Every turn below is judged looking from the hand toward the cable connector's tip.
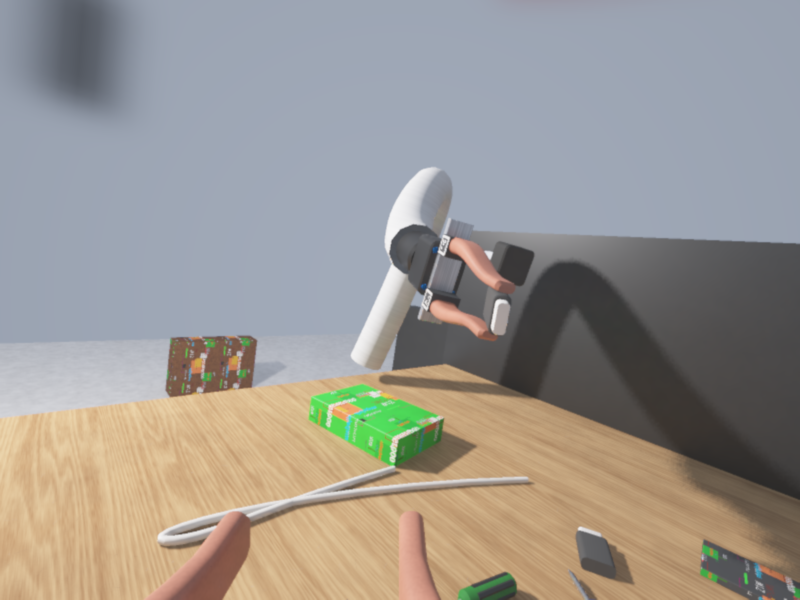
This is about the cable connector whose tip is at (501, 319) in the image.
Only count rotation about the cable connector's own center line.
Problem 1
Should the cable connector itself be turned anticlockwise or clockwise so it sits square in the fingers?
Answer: anticlockwise
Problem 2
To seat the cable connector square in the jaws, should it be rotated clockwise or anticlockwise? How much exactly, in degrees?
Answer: 9° anticlockwise
